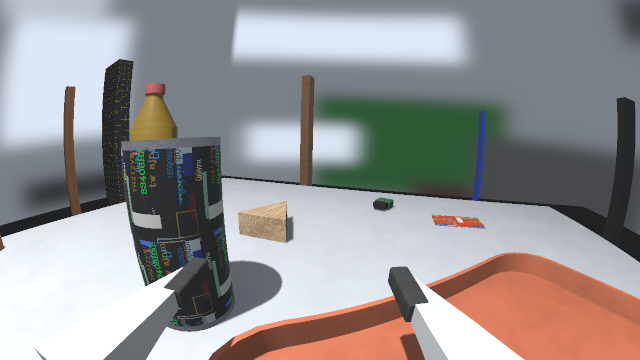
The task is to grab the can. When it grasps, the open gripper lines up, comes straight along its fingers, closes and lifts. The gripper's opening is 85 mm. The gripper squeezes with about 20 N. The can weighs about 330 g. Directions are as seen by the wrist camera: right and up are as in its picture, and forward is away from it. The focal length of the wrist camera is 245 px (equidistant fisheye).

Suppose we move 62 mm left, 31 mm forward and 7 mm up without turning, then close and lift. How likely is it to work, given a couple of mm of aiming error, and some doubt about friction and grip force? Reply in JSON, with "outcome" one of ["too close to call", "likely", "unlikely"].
{"outcome": "unlikely"}
